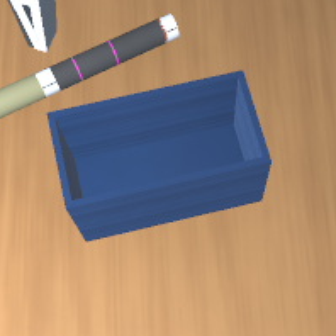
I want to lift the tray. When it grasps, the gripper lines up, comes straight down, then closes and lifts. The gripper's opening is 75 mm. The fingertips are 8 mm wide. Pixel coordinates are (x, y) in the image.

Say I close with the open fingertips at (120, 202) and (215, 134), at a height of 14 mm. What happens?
A finger hits the tray on the way in.
